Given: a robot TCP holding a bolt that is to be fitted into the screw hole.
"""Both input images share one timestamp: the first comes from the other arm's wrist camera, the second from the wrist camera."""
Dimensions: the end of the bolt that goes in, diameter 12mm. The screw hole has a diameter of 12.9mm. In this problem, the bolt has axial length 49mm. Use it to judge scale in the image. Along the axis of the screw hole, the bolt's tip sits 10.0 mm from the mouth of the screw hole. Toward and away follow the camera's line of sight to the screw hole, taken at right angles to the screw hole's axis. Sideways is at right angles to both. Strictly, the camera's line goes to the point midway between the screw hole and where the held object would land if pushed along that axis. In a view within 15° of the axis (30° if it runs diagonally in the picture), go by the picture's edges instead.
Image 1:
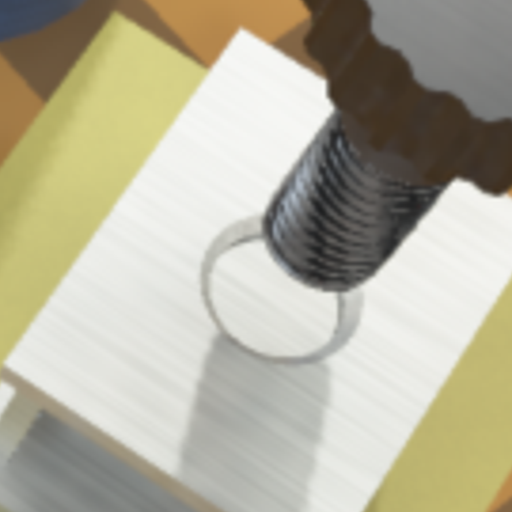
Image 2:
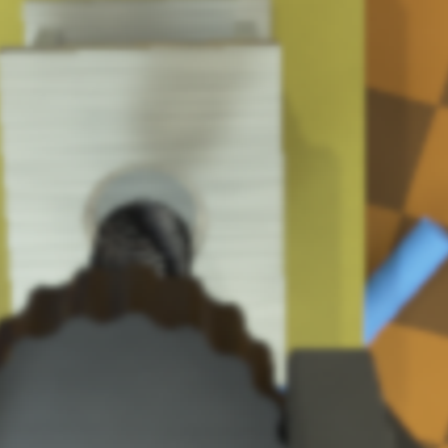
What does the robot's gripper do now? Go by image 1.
Shift the bolt 1.2 mm towards the camera. Then slide it straight in.

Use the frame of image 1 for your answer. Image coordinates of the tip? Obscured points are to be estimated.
(323, 235)

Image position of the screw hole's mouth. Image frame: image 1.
(281, 288)

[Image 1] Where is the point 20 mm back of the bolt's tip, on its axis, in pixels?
(399, 137)

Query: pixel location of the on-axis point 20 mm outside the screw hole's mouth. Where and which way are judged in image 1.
(352, 197)

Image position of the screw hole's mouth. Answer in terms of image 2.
(145, 222)

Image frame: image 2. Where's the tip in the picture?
(143, 244)

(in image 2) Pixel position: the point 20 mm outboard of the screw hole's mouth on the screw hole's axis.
(138, 290)

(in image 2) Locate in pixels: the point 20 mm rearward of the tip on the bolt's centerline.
(135, 320)

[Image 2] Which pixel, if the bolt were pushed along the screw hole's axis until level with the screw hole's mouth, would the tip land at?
(146, 213)

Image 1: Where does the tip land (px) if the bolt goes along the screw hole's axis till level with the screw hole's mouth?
(288, 280)
